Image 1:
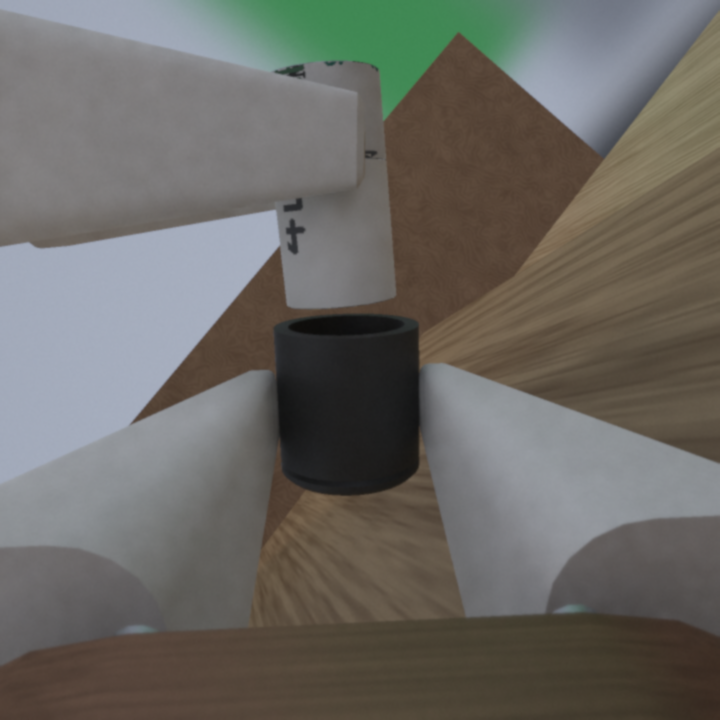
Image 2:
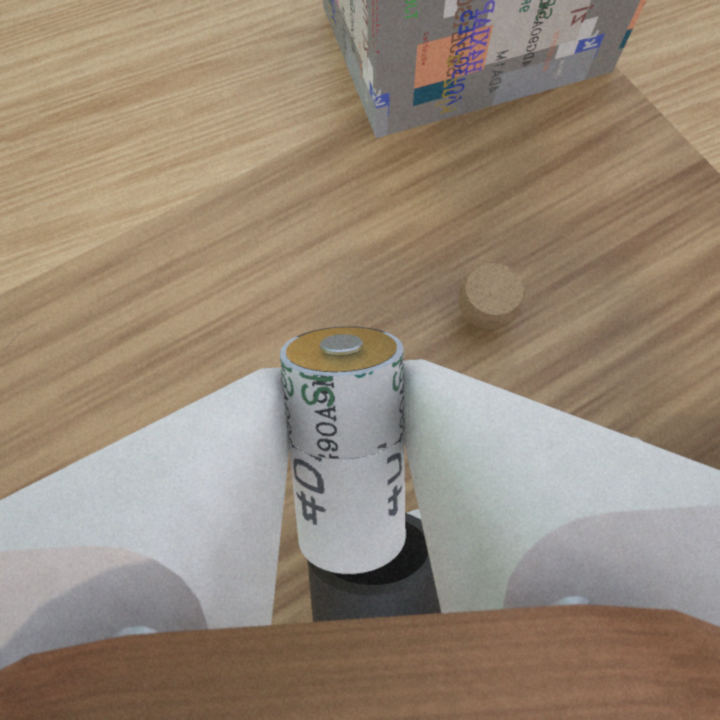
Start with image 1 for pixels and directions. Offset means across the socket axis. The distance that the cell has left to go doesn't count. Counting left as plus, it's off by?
1 mm
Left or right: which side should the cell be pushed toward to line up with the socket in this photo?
right
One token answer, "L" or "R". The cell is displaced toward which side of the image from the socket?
L
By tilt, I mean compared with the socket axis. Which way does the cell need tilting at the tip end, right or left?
Left
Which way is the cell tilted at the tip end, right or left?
Right
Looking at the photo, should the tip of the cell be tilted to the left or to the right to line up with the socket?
To the left.
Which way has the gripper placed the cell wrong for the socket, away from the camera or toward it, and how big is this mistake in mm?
Away from the camera, 5 mm.
